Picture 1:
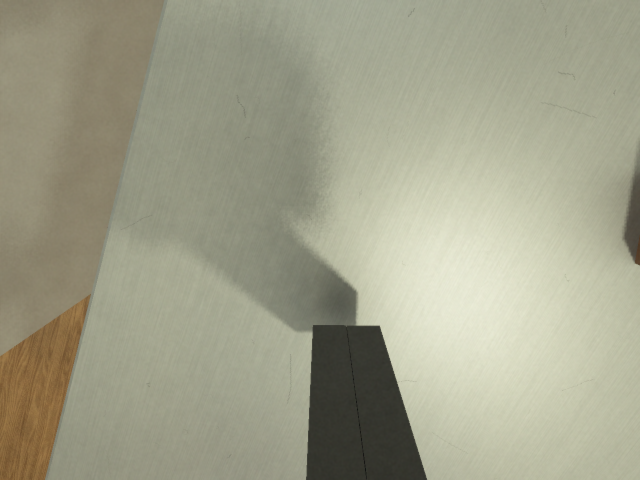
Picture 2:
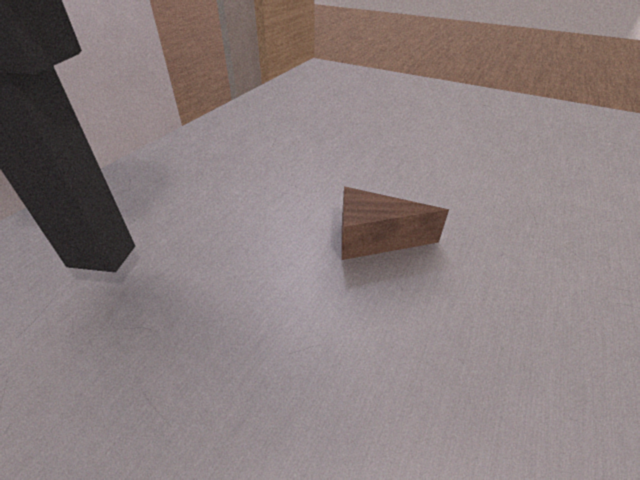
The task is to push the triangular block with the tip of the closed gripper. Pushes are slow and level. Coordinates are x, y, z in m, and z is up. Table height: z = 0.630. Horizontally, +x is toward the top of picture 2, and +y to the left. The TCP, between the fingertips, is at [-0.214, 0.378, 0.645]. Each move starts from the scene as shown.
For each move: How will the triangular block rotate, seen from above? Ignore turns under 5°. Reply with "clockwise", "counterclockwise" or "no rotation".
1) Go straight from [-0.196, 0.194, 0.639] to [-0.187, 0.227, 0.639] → counterclockwise
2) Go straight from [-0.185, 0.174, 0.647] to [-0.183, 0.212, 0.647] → no rotation
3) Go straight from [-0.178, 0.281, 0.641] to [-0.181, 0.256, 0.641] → no rotation
